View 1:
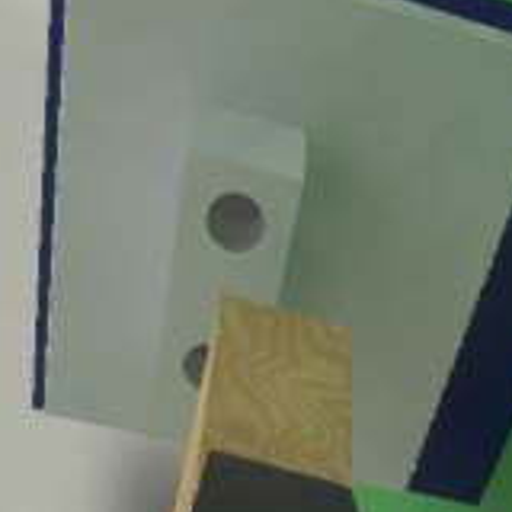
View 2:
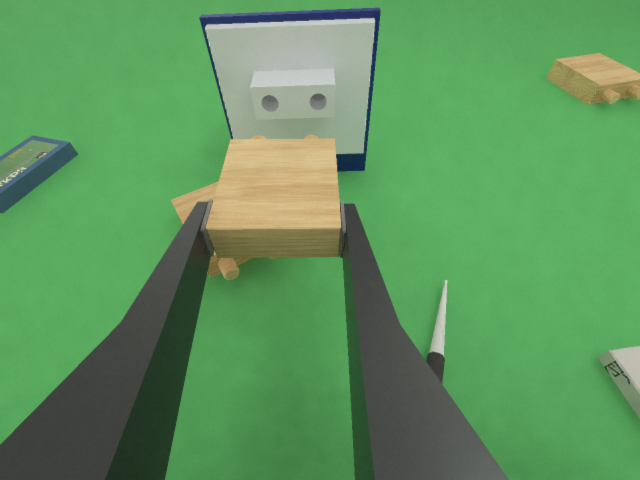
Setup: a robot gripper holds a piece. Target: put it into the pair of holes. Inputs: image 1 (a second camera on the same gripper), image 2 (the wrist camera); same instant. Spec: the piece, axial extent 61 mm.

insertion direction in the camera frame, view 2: [-0.01, -0.77, 0.64]
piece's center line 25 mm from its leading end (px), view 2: [282, 176]
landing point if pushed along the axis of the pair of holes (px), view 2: [288, 115]
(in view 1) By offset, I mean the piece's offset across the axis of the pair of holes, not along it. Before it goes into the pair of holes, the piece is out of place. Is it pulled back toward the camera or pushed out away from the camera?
Pushed out
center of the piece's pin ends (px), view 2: [285, 141]
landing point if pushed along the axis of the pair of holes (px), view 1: [257, 331]
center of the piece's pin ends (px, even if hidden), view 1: [250, 415]
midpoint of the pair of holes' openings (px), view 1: [221, 299]
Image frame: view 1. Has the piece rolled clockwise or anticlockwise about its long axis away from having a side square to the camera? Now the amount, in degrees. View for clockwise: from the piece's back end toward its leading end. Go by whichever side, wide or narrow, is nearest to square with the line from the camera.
8° clockwise
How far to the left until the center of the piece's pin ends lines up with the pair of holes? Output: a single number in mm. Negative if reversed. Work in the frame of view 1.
6.0
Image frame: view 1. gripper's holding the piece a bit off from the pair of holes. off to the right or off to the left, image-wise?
to the right
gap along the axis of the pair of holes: 23.5 mm
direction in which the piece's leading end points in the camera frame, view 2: [-0.01, -0.77, 0.64]
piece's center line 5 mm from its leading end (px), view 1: [248, 436]
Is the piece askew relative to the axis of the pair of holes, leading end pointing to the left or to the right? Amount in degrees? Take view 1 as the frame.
0°
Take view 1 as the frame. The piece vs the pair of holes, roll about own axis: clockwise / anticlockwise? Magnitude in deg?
2° clockwise
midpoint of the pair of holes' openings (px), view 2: [294, 102]
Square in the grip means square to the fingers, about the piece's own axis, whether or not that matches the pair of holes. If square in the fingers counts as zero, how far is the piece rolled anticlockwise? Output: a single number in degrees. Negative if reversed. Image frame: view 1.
2
